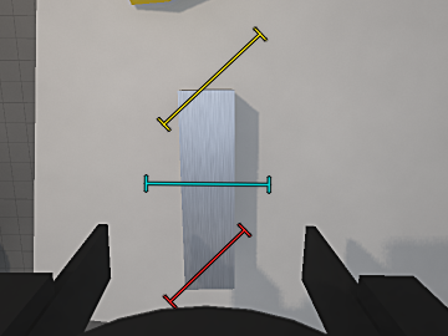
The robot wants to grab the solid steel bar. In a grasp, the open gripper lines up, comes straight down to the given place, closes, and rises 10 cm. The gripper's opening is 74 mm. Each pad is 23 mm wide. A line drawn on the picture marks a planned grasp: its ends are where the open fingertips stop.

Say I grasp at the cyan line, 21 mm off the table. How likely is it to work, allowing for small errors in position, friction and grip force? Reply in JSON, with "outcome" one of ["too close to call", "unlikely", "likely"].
{"outcome": "likely"}
